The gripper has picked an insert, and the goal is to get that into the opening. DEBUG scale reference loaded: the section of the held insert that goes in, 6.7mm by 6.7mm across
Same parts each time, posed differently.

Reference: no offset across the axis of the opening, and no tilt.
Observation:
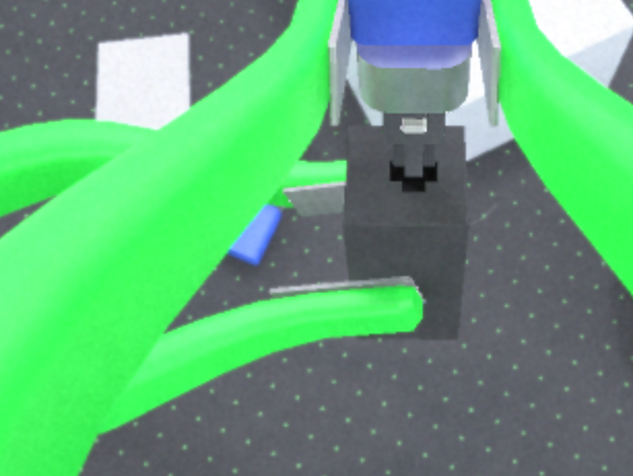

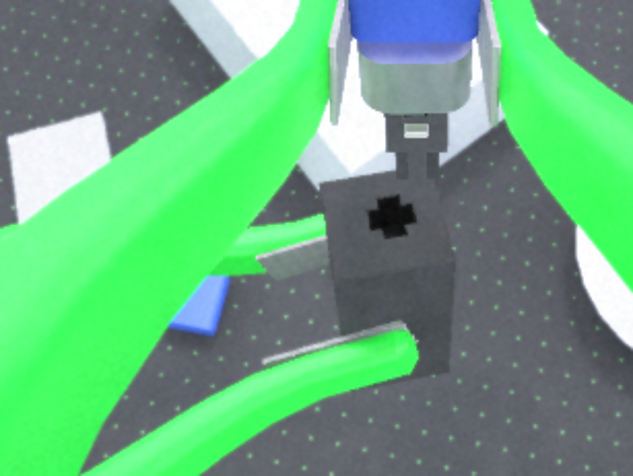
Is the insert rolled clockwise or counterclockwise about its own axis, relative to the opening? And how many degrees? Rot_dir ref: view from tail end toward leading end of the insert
11 degrees clockwise

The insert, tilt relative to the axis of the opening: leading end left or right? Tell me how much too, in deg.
1 degree right

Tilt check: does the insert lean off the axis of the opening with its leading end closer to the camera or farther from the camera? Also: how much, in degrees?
3 degrees closer

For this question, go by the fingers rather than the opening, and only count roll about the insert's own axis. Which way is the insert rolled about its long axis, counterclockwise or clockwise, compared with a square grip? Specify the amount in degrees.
0 degrees

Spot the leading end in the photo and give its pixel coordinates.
(417, 171)

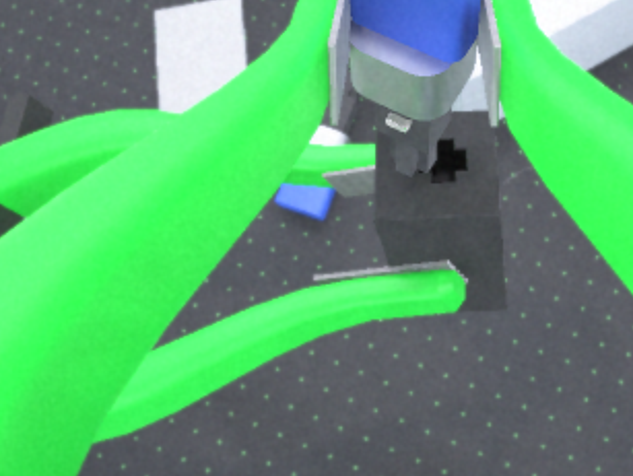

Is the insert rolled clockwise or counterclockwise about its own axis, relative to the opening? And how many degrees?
29 degrees clockwise

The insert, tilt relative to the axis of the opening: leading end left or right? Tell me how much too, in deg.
7 degrees left

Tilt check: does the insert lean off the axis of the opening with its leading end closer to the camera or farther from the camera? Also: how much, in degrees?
4 degrees closer

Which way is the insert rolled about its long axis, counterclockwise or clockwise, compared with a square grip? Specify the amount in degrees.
29 degrees clockwise

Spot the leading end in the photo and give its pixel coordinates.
(413, 158)

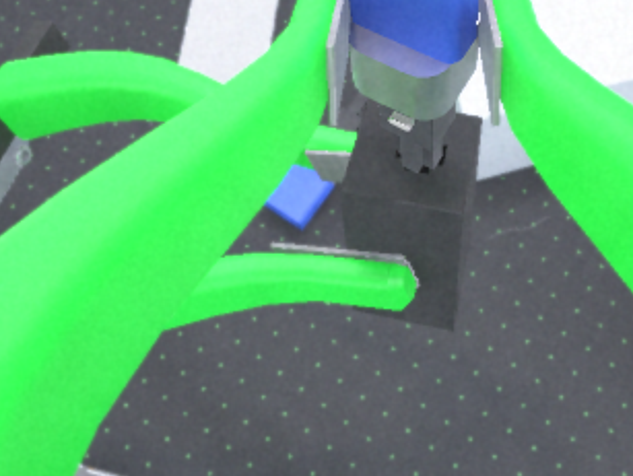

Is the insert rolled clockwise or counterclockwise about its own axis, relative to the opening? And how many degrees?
18 degrees clockwise

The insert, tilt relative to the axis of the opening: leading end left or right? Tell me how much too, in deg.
2 degrees right

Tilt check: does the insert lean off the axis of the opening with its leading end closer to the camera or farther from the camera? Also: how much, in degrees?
1 degree farther

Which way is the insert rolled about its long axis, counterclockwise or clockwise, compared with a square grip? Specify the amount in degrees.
30 degrees clockwise

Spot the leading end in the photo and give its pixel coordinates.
(420, 154)

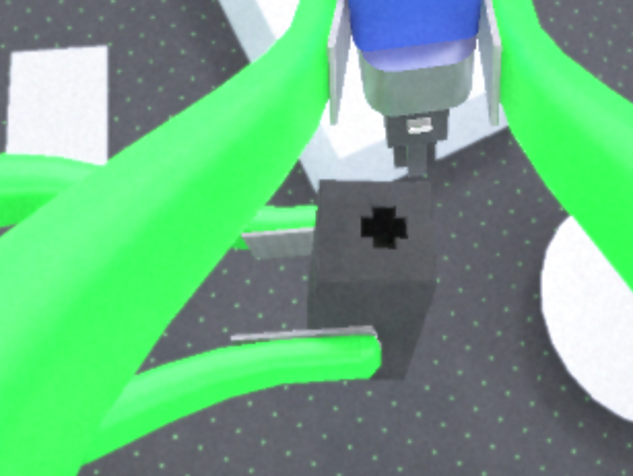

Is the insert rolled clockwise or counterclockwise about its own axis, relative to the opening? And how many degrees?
7 degrees counterclockwise

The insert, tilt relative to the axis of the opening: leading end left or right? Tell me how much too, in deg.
7 degrees right

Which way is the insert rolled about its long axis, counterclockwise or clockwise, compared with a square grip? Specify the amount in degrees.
10 degrees counterclockwise

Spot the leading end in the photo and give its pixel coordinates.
(413, 158)

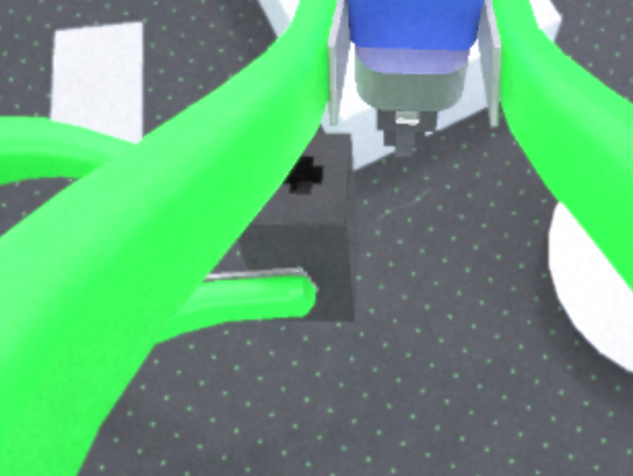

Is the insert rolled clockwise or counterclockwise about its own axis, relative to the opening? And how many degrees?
0 degrees

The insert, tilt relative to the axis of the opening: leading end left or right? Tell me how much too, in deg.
1 degree left

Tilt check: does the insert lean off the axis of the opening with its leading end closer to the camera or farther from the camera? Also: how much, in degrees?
5 degrees farther

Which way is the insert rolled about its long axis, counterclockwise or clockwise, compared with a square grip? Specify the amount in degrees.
0 degrees

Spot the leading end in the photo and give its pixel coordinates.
(404, 139)

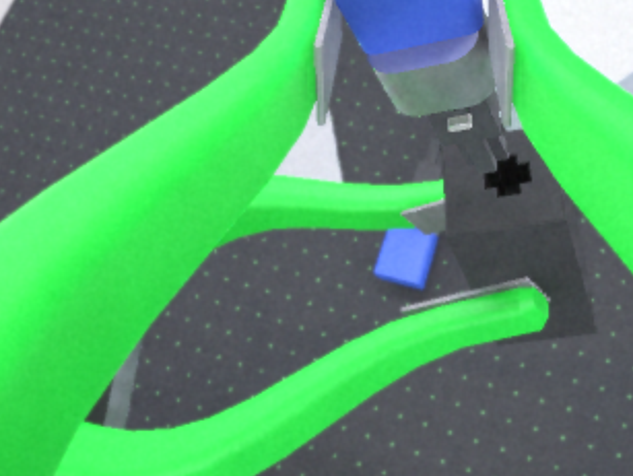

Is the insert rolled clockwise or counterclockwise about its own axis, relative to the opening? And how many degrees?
2 degrees clockwise

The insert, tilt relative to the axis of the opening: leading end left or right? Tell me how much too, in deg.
4 degrees right

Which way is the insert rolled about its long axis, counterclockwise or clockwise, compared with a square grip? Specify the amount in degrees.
0 degrees

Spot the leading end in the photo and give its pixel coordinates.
(487, 155)

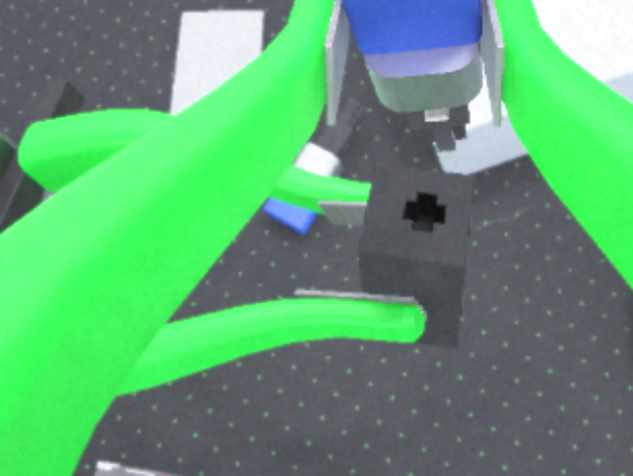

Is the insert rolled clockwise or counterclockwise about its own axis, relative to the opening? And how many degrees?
10 degrees counterclockwise

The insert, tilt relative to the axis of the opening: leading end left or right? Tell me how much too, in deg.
7 degrees right

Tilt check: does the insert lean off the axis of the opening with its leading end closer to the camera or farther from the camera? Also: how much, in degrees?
5 degrees farther

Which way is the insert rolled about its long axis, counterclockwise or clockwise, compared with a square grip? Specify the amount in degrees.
3 degrees counterclockwise

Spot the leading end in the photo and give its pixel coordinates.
(446, 133)
